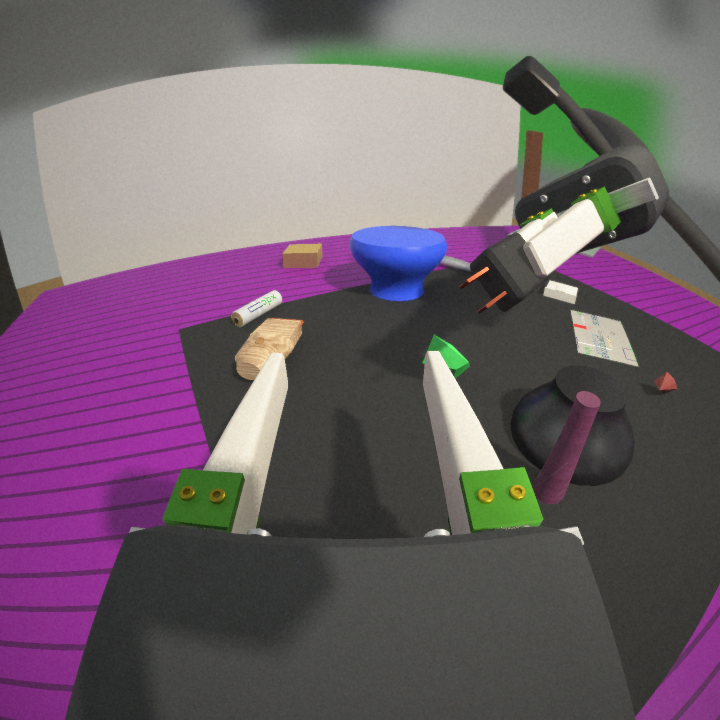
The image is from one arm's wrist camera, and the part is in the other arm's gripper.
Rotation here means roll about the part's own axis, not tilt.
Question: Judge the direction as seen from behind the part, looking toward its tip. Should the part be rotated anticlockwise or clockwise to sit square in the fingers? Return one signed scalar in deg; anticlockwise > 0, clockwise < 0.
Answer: 16
